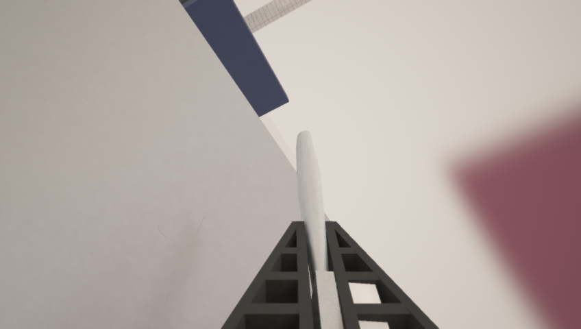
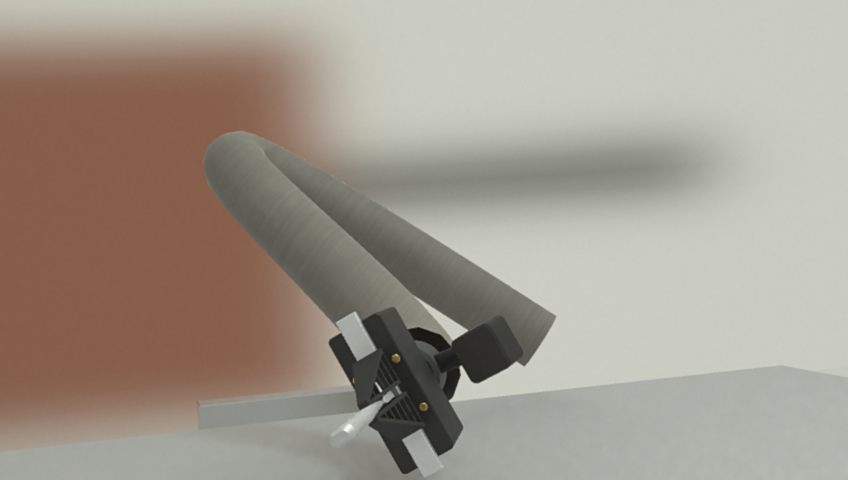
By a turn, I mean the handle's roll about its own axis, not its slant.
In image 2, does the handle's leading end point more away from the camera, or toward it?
Toward
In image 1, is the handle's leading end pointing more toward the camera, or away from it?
Away
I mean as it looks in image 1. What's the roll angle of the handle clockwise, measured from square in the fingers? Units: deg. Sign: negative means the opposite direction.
5.1
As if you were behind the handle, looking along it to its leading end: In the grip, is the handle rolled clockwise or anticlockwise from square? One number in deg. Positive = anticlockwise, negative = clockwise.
-5.1
